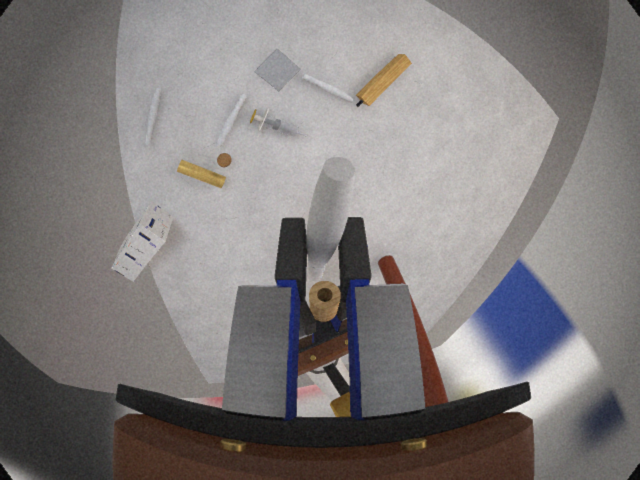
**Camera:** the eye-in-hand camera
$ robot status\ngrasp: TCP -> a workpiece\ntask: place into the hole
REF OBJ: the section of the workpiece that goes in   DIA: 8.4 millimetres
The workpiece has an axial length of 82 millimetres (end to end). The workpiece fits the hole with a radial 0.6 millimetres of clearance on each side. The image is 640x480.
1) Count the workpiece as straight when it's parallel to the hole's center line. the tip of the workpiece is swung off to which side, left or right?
left
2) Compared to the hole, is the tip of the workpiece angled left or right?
Left.
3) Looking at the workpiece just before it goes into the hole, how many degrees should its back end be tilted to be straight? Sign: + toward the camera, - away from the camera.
-13°
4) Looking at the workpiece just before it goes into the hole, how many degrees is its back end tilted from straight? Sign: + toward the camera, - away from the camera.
+13°
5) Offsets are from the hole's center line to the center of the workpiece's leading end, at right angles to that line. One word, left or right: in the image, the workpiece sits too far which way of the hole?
left
